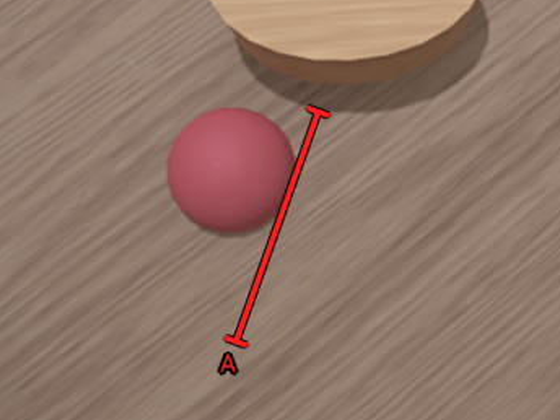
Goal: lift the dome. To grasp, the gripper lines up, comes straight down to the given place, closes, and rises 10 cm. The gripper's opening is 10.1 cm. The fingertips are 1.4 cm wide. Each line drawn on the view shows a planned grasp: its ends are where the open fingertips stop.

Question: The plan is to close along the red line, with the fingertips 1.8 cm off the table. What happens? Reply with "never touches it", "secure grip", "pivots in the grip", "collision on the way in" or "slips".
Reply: never touches it
